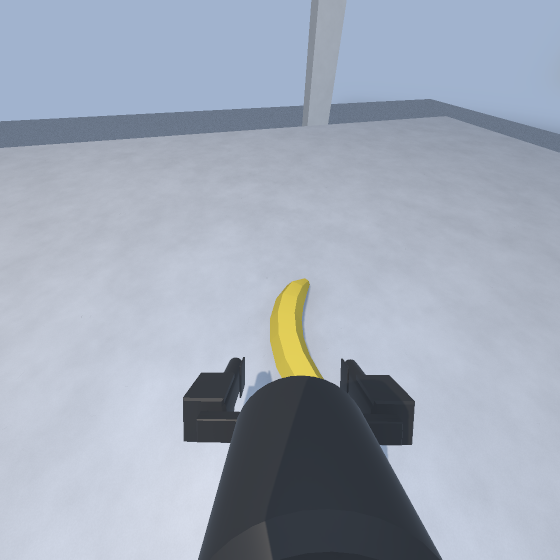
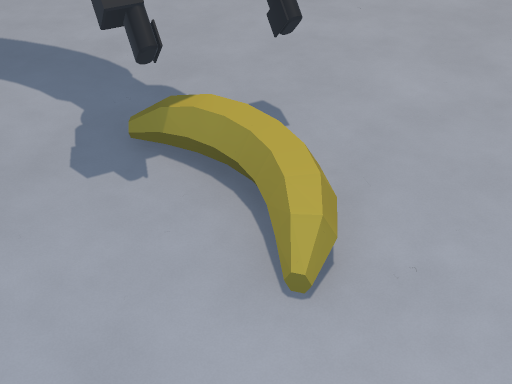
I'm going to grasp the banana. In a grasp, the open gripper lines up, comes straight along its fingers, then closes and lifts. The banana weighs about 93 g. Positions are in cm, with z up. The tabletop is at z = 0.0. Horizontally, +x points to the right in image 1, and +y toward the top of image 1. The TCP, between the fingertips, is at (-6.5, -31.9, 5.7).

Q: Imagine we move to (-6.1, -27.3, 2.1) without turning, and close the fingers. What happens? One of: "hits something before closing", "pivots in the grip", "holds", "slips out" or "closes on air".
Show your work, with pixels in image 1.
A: Open fingertips: (257, 334) and (326, 335)
Their height above the table: 2.1 cm
Way in: clear.
The fingers overlap it by 2.2 cm from their tips.
Width at the pads: 3.4 cm
Once gripped, the pads press on it about 20° from head-on.
Weight: about 93 g
Center of mass: (295, 338)
The pads can hold that.
Answer: holds
